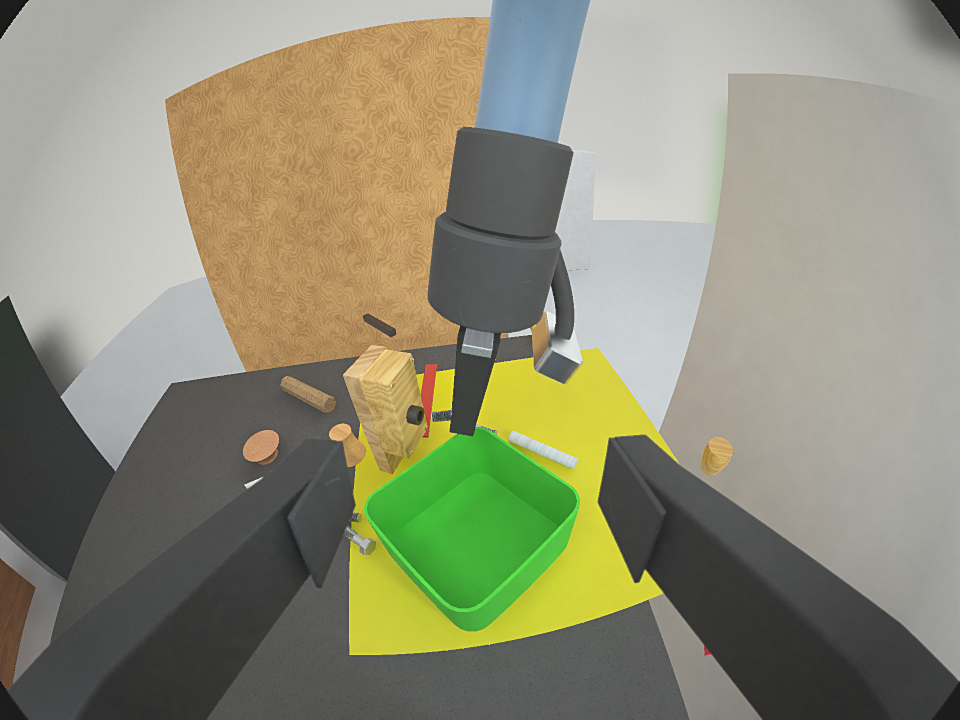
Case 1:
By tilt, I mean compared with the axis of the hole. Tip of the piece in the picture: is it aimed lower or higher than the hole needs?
lower
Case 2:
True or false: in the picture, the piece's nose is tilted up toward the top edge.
False
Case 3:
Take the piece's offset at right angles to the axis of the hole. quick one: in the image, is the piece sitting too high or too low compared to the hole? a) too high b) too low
a
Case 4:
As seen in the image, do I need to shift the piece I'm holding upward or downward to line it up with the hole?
downward
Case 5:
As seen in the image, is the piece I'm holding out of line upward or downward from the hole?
upward
